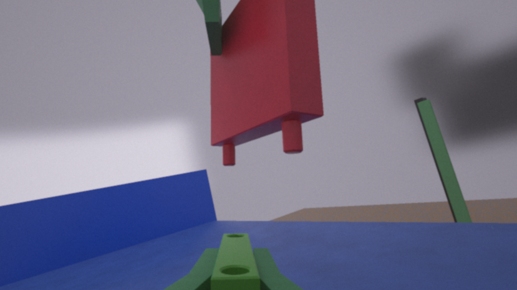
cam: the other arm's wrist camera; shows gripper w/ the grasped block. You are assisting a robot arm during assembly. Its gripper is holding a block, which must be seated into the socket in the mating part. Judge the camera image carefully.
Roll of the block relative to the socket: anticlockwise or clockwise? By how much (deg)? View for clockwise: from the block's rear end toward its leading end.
anticlockwise, 26.4°
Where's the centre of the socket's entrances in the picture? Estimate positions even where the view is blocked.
(235, 248)
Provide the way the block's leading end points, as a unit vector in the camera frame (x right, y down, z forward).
[0.02, 0.99, -0.16]
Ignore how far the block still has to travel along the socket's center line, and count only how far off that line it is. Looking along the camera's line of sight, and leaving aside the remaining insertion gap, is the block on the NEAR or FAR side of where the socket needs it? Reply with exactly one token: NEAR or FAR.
FAR
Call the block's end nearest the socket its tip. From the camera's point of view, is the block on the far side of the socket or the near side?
The far side
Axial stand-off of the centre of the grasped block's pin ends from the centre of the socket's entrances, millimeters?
27.6 mm
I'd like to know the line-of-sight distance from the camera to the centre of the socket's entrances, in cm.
8.6 cm
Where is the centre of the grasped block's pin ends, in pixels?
(254, 160)
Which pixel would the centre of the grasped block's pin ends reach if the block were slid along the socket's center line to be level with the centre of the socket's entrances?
(257, 243)
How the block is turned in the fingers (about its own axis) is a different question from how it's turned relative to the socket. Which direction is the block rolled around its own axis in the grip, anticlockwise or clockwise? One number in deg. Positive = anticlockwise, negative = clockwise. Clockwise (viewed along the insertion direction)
26.4
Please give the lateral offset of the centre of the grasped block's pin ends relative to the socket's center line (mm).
8.8 mm
